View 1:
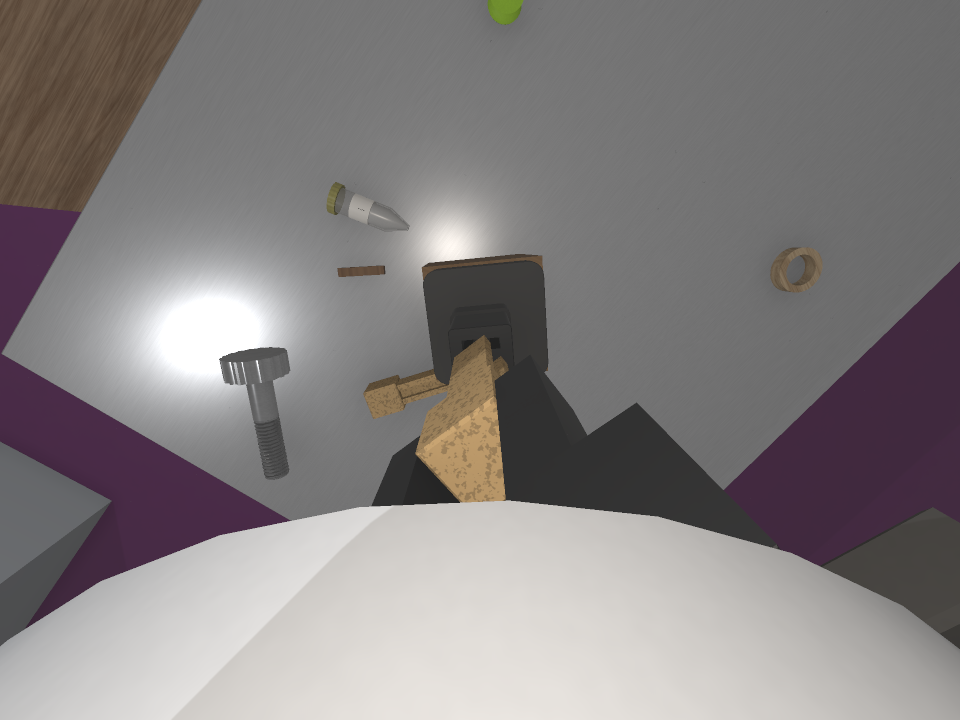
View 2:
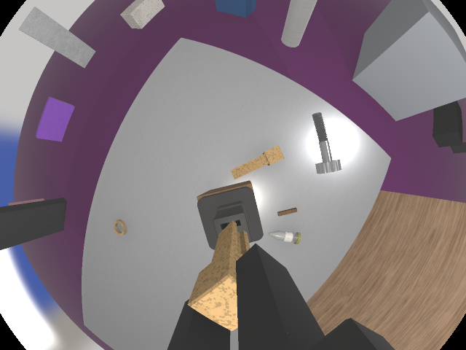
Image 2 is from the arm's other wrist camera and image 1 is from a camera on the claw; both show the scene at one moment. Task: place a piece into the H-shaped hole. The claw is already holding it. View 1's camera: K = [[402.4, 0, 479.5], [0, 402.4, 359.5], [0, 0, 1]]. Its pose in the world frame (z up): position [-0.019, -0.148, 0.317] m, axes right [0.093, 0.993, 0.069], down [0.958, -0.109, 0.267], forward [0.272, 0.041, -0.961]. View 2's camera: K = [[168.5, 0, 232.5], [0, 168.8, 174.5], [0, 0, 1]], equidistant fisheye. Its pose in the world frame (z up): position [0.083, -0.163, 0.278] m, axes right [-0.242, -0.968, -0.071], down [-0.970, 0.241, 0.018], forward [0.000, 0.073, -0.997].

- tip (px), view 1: (480, 360)
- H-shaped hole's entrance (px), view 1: (482, 357)
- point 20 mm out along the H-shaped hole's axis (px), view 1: (482, 369)
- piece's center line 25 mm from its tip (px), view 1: (481, 377)
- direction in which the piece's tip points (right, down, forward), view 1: [-0.01, -0.27, 0.96]
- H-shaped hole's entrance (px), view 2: (232, 231)
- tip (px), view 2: (233, 233)
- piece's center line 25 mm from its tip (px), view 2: (232, 244)
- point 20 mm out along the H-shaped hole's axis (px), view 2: (232, 239)
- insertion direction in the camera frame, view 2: [0.00, 0.00, 1.00]
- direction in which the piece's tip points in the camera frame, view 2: [0.01, 0.00, 1.00]
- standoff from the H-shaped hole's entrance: 6.1 mm
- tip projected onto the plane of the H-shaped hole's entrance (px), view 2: (233, 231)
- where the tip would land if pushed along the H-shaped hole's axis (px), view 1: (480, 357)

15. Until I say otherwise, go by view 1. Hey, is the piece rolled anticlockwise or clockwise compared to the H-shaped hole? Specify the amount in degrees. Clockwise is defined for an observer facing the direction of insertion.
anticlockwise, 32.7°

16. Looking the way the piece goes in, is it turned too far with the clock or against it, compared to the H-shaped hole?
Against it

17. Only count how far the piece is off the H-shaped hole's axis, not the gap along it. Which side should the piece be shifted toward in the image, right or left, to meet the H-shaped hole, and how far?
Right, 0.8 mm

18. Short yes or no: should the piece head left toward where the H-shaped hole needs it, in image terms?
No

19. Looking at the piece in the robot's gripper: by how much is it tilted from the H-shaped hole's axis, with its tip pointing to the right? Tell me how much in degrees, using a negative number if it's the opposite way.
-0.8
